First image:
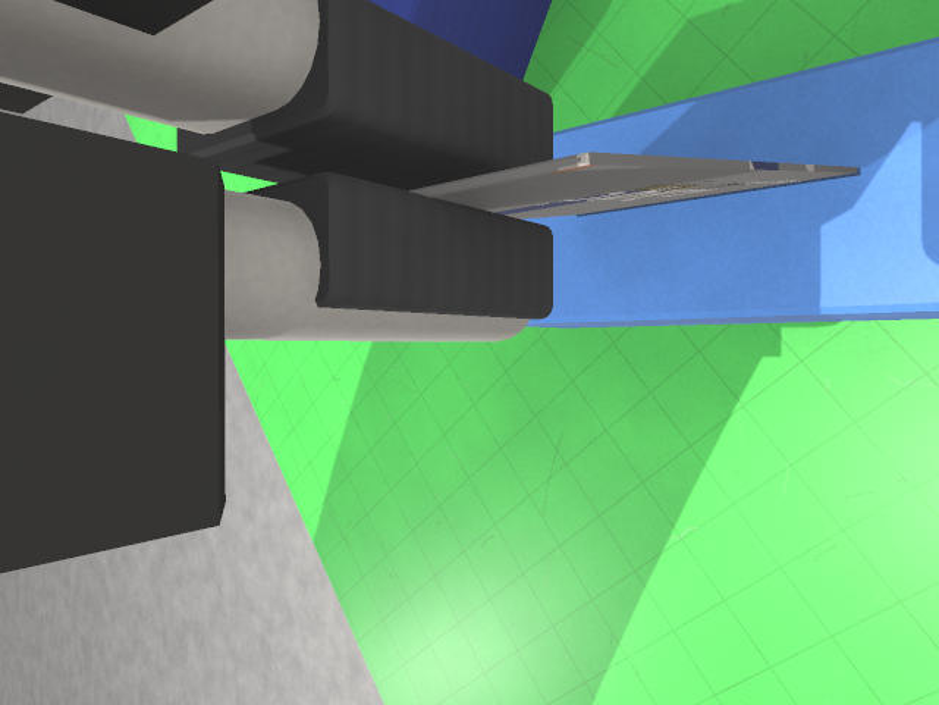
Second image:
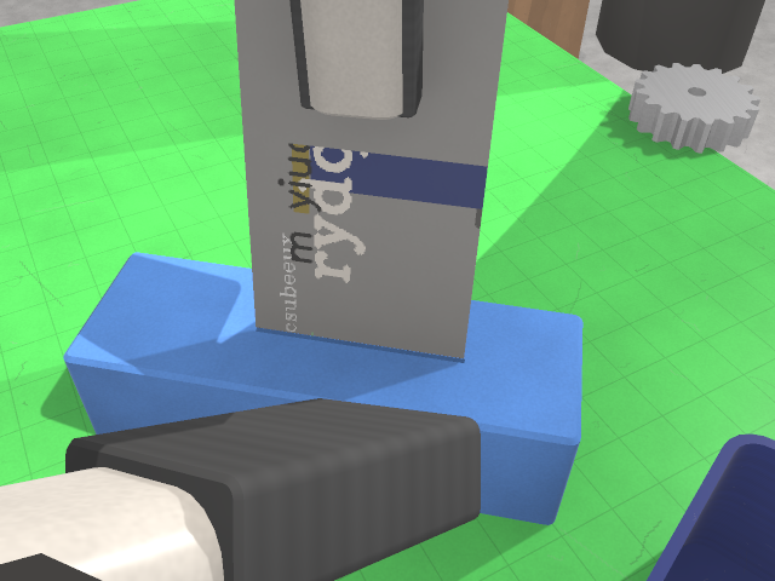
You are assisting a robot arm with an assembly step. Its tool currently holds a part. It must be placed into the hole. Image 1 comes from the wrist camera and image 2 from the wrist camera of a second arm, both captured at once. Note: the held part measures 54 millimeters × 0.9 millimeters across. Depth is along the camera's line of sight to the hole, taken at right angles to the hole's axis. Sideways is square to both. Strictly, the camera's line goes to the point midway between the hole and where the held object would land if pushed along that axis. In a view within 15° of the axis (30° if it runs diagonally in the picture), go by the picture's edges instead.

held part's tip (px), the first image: [697, 194]
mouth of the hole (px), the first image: [699, 195]
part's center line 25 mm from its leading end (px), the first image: [636, 196]
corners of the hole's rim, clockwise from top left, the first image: [580, 210], [854, 167], [854, 176], [580, 216]
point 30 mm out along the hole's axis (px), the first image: [622, 163]
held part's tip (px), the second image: [358, 342]
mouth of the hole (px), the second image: [358, 345]
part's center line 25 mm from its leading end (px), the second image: [360, 257]
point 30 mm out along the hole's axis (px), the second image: [356, 256]
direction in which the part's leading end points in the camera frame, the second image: [-0.04, 0.83, 0.55]
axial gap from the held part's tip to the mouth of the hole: 1 mm
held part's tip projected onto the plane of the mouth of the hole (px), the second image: [358, 345]
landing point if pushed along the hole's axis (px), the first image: [699, 195]

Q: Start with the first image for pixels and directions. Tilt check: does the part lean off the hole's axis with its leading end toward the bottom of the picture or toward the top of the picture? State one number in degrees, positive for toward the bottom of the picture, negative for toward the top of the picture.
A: -9

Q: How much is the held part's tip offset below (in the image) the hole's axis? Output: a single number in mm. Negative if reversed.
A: 0

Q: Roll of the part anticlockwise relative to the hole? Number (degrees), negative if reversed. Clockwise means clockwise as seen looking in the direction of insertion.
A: 0

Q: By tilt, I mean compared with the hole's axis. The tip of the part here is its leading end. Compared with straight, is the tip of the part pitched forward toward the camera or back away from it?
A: The tip is pitched back away from the camera.
